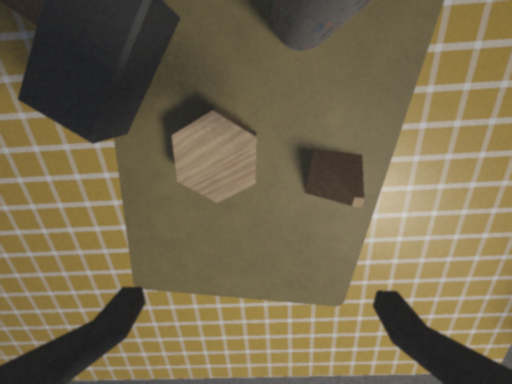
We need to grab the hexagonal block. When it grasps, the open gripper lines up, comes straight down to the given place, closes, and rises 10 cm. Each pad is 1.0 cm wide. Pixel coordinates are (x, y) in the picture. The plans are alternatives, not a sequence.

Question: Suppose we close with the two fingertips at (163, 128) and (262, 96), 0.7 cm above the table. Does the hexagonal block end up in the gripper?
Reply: No

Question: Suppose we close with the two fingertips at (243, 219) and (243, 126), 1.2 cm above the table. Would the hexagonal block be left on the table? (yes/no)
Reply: yes
